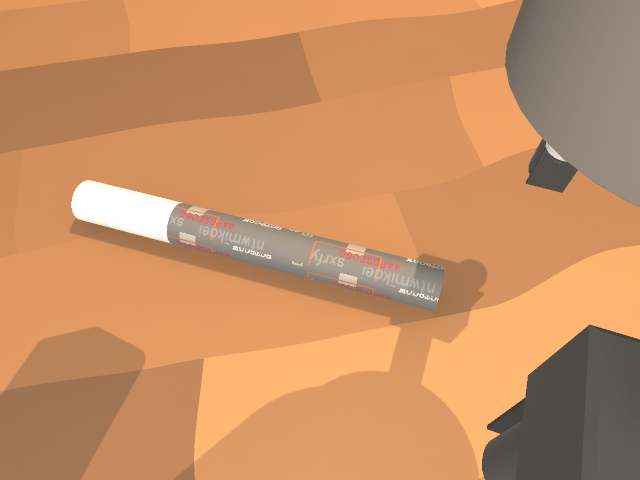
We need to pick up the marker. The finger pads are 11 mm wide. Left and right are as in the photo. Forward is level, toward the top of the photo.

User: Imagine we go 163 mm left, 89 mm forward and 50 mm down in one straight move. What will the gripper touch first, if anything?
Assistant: The table
